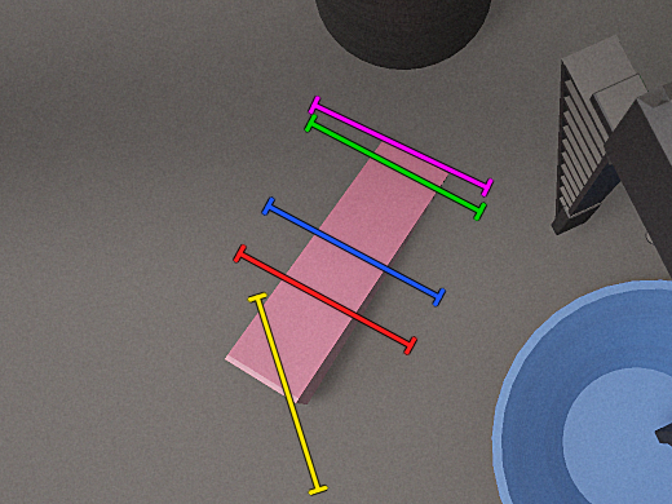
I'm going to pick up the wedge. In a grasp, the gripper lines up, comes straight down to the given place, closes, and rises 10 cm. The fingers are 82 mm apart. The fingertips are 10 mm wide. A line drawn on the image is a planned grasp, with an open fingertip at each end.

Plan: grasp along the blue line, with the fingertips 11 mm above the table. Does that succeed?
Yes
